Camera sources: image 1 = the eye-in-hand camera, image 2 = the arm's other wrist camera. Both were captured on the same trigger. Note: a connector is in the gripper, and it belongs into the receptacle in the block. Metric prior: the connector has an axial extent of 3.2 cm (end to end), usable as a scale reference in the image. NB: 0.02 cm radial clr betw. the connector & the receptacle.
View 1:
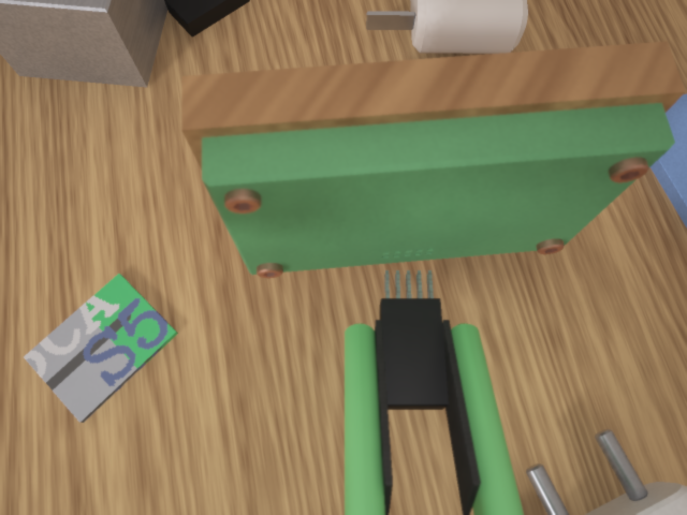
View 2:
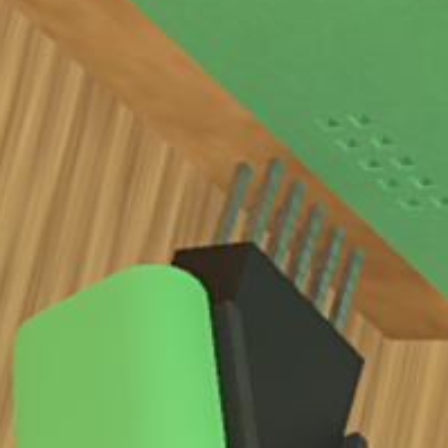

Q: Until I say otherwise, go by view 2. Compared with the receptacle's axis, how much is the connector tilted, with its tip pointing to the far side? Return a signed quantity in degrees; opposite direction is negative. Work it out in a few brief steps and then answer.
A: If it were straight, the connector would be seen about 65° from end-on
It's seen about 59° from end-on
Its tail end leans 65 - 59 = 6° to the near side, so its tip points to the far side
Answer: 6
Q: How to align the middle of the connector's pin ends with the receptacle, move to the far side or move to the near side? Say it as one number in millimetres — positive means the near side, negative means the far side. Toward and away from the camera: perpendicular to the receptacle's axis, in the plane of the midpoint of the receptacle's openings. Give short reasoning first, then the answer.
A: View 2: tip at (301, 208), receptacle at (386, 164)
View 1: tip at (407, 272), receptacle at (407, 253)
Let g be the gap along the axis, d the offset away from view 2's camera, and s the offset to the right in view 2
s ≈ -4.5 mm
In view 2 it looks 4.3 mm out along the axis: 0.89 g + 0.45 d + 0.01 s = 4.3
In view 1 it looks -0.7 mm across the axis (right is positive): 0.66 d + 0.75 s = -0.7
Solving: g = 2.8 mm, d = 4.1 mm
Answer: 4.1
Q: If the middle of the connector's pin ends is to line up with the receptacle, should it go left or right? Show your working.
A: Tip at (301, 208), receptacle at (386, 164)
Gap along the axis ≈ 2.8 mm
Pushed straight in, it lands at (312, 171)
Its miss has a component of 69.3 px left
Scale that way ≈ 15.47 px/mm
Offset = 69.3 / 15.47 = 4.5 mm
Answer: Right
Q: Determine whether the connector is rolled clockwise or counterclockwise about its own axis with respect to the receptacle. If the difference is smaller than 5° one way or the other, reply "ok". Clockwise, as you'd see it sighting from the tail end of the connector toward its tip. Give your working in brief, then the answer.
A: Across its tip, its midline runs from (280, 210) to (322, 205)
Matched to the receptacle, that would run from (280, 210) to (322, 205)
So it's rolled about 0°
Answer: ok
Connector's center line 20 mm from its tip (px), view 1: (411, 355)
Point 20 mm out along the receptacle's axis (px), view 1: (419, 338)
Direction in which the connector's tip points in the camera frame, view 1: [0.00, -0.92, 0.40]
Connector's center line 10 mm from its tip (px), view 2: (261, 336)
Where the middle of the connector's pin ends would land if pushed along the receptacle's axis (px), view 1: (406, 261)
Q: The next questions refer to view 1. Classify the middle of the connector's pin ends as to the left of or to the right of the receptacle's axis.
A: Left
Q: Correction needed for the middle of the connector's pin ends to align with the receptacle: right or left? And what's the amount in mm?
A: 0.7 mm right
